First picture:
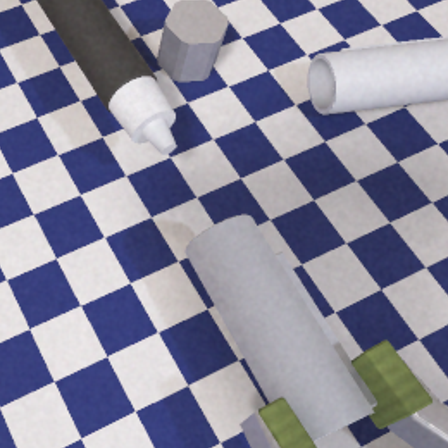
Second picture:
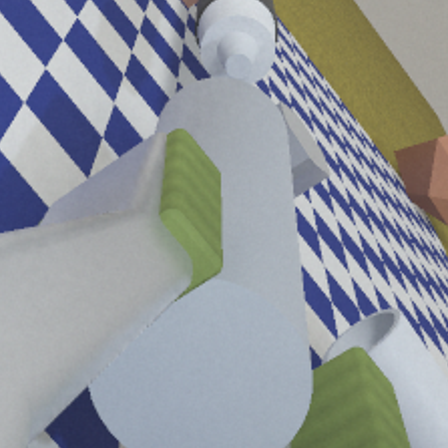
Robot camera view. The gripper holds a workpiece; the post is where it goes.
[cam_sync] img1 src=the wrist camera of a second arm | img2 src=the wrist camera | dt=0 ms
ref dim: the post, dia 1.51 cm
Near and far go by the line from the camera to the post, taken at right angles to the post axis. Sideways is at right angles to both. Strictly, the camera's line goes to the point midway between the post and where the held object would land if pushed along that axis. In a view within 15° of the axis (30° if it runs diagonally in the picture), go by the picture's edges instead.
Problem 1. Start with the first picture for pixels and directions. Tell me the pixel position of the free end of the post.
[169, 149]
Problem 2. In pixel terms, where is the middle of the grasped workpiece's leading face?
[218, 234]
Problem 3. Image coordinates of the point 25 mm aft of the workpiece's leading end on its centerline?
[270, 323]
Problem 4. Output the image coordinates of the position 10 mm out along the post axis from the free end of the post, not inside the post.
[188, 178]
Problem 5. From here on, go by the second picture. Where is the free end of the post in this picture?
[238, 66]
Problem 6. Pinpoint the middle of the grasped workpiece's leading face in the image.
[221, 139]
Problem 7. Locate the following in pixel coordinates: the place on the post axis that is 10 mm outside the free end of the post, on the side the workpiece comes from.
[239, 87]
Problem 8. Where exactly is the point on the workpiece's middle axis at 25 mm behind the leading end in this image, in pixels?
[213, 224]
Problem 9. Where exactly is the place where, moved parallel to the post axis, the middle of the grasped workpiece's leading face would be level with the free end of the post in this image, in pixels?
[221, 75]
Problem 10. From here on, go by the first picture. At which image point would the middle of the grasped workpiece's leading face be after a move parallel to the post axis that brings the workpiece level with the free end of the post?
[166, 156]
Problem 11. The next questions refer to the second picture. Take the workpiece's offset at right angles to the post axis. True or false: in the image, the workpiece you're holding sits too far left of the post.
True
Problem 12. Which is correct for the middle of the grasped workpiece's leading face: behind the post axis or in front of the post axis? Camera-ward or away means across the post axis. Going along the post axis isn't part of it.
behind
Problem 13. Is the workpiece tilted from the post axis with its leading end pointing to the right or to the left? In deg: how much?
right, 2.1°
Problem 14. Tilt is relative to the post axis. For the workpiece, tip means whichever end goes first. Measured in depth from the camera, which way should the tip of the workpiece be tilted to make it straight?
Toward the camera
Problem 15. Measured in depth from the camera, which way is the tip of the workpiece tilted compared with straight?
Away from the camera
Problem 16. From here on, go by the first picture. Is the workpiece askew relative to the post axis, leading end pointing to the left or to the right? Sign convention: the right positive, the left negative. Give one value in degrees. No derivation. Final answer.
2.9
